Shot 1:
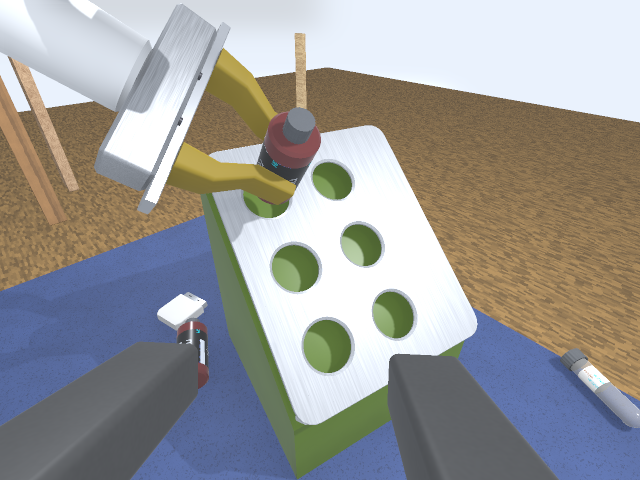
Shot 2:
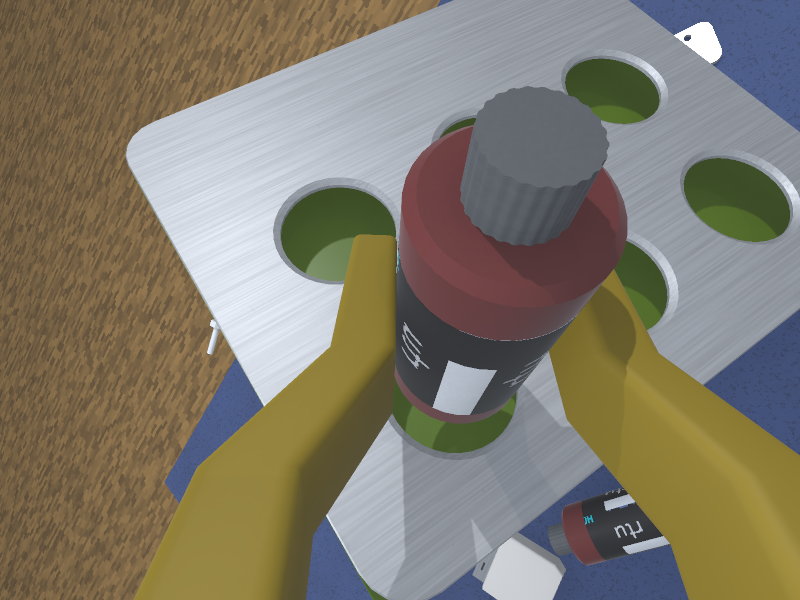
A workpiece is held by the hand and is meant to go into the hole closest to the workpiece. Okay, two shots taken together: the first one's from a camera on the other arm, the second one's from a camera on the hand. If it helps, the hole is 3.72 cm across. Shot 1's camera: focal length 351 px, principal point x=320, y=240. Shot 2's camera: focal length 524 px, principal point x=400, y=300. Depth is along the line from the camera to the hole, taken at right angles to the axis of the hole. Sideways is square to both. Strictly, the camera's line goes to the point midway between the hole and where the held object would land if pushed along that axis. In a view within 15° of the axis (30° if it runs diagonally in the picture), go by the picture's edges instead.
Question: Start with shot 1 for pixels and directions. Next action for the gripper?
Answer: It's lined up and straight, so guide it straight in.
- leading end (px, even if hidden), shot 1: x=272, y=186
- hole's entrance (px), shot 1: x=267, y=195
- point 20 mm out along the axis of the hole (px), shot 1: x=272, y=183
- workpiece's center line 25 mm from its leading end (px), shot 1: x=280, y=169
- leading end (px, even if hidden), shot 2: x=455, y=361
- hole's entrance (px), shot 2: x=452, y=383
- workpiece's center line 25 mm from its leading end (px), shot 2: x=470, y=321
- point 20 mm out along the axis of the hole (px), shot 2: x=462, y=358
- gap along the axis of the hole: 1.46 cm
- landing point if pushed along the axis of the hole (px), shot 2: x=448, y=379
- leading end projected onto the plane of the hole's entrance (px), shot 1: x=269, y=195
